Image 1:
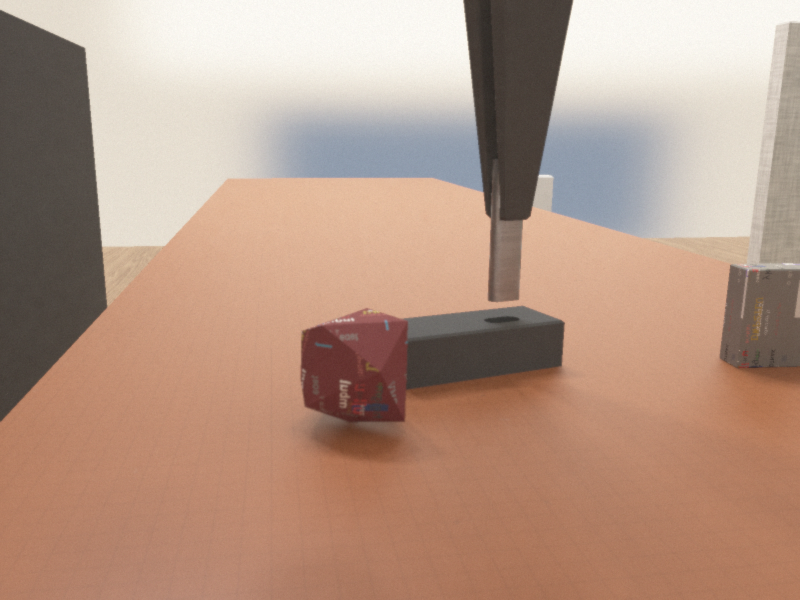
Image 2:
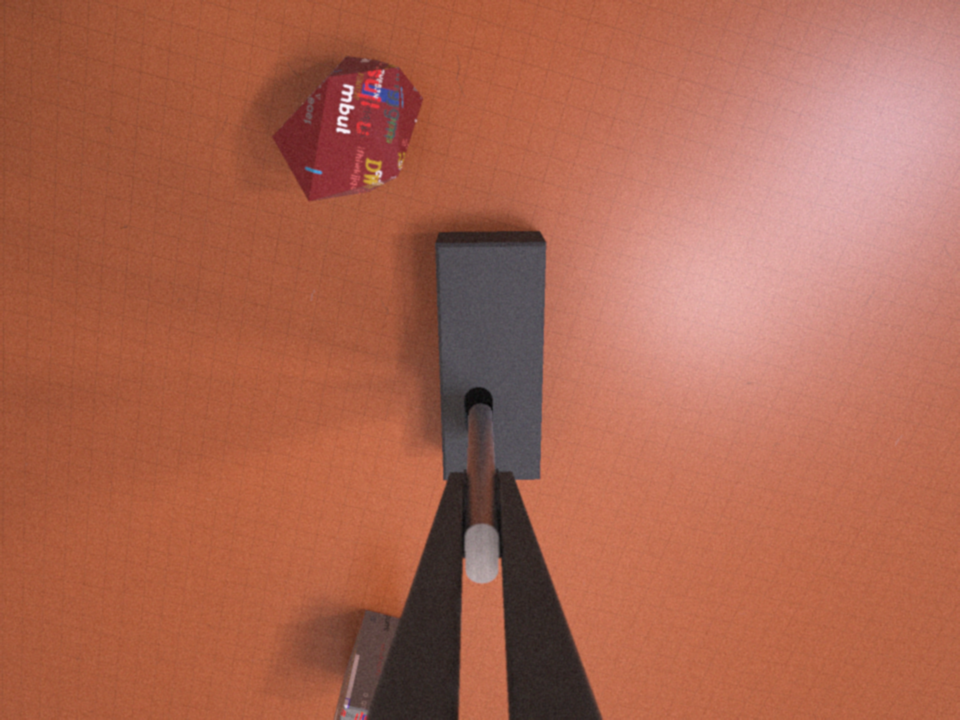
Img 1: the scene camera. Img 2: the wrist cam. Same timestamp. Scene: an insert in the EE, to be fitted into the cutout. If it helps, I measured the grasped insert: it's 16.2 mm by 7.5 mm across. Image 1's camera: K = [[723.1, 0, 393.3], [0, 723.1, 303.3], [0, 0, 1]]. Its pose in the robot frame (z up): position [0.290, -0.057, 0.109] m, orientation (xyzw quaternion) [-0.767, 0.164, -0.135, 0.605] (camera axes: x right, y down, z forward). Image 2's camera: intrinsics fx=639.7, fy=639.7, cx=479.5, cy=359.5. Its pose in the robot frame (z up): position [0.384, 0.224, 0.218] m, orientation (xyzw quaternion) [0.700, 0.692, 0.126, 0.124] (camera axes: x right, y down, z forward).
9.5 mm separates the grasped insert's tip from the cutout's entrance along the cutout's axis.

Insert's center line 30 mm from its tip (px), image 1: [506, 236]
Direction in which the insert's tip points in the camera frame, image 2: [0.00, -0.35, 0.94]
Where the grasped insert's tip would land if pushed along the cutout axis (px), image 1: [502, 319]
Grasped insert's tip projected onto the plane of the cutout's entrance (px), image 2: [480, 413]
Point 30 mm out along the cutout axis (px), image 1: [504, 257]
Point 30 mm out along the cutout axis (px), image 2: [478, 455]
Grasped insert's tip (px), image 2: [480, 426]
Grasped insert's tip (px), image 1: [503, 299]

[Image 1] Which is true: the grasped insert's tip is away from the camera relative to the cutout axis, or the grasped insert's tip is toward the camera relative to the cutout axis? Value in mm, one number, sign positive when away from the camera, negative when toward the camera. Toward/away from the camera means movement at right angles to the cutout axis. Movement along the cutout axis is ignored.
1
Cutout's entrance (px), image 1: [501, 319]
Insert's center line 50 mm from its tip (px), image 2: [481, 516]
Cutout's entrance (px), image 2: [478, 412]

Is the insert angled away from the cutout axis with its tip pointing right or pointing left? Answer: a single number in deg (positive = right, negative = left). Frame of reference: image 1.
0.0
